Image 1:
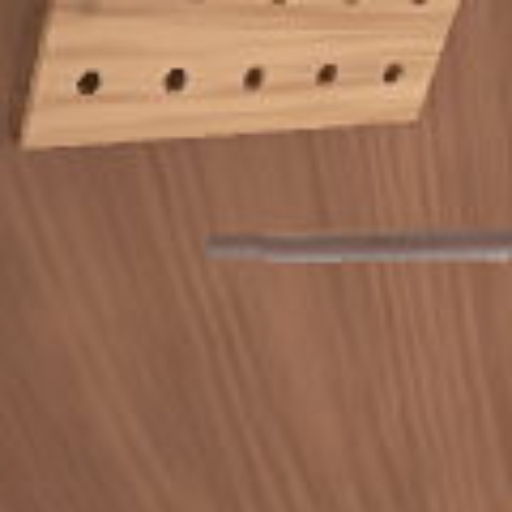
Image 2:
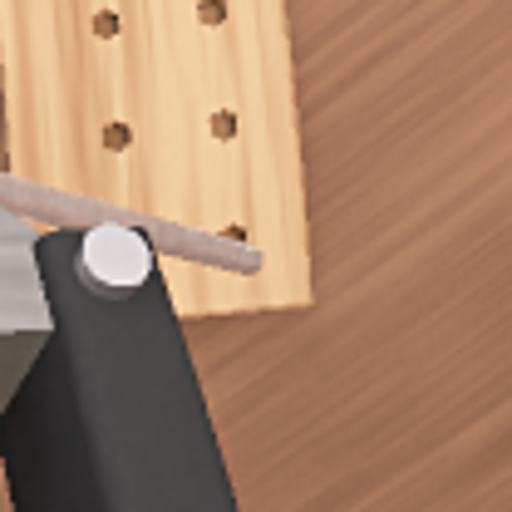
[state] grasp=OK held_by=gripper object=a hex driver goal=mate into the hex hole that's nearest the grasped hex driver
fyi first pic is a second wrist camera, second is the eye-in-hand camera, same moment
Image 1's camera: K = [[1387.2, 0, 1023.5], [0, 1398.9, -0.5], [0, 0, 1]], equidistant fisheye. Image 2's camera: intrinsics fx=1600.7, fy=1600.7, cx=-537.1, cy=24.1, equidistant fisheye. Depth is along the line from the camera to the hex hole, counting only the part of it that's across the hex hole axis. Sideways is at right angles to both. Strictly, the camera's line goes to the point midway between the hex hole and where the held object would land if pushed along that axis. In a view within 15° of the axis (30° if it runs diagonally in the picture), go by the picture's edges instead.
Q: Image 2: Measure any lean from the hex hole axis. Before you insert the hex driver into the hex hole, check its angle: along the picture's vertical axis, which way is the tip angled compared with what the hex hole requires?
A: Down
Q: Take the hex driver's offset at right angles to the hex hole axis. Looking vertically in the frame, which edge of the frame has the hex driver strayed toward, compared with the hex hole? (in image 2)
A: The bottom edge
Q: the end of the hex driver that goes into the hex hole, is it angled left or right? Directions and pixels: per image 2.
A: right
